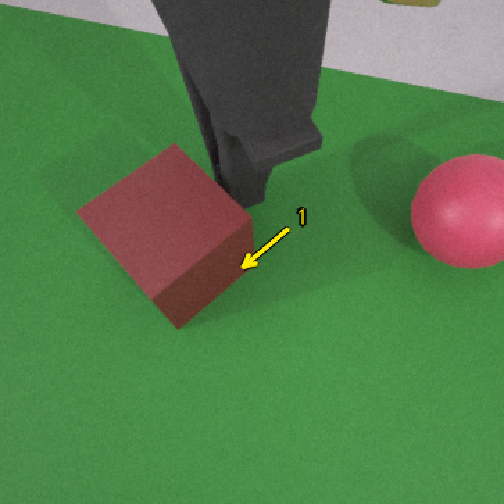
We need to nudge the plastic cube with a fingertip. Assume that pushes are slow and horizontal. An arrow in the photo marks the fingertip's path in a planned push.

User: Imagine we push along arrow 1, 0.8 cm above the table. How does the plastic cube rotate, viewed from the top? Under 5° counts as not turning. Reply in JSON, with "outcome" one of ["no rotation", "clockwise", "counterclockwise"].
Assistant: {"outcome": "clockwise"}
